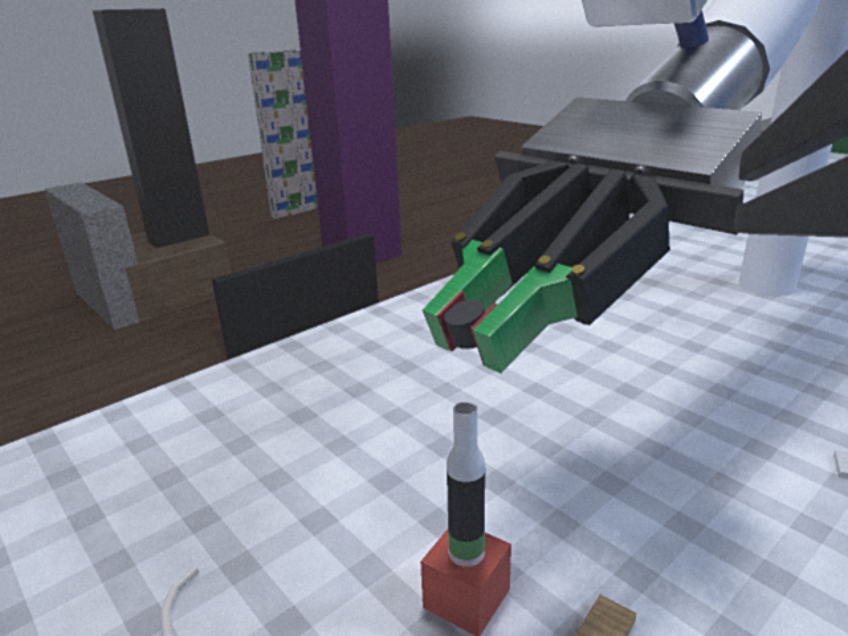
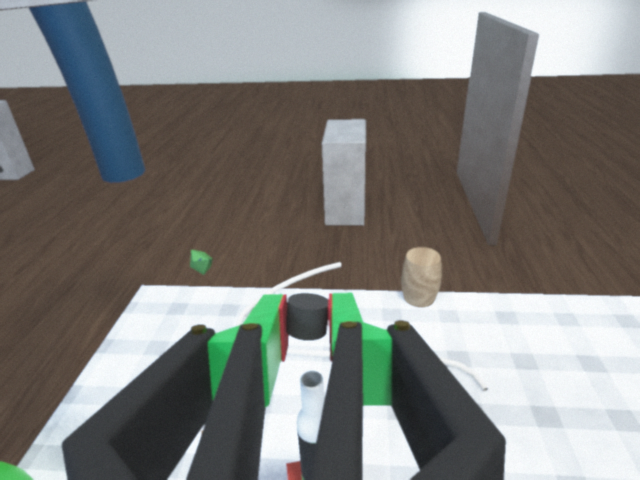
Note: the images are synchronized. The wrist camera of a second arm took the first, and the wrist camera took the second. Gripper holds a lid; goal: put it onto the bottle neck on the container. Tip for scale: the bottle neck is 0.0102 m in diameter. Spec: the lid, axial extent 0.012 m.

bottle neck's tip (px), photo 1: (465, 408)
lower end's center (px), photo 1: (473, 337)
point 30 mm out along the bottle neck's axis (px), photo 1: (465, 344)
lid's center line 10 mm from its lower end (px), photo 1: (465, 316)
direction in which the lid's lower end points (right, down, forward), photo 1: [0.31, 0.79, 0.53]
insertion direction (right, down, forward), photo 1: [0.02, 0.90, 0.44]
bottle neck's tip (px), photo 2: (311, 379)
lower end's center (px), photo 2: (306, 331)
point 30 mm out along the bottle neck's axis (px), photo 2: (307, 325)
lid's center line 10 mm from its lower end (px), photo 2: (308, 306)
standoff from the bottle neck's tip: 31.4 mm
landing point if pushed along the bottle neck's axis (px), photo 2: (310, 387)
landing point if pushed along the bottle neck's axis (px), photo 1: (473, 403)
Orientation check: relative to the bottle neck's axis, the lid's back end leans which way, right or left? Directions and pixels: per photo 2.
right
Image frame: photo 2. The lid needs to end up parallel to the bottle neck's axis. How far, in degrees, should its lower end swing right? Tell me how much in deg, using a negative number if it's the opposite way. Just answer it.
+8
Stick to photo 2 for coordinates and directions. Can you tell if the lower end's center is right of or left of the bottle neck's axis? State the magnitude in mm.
0.7 mm left
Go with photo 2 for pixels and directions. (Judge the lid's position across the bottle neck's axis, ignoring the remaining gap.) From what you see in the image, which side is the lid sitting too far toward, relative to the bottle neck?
The left
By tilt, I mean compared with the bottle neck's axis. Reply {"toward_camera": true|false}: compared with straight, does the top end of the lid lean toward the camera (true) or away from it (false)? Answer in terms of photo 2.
{"toward_camera": false}
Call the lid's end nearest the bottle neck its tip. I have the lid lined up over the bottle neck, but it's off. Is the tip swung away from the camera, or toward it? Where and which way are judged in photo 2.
Toward the camera.
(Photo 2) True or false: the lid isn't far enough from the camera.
True
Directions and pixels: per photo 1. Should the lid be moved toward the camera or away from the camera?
toward the camera
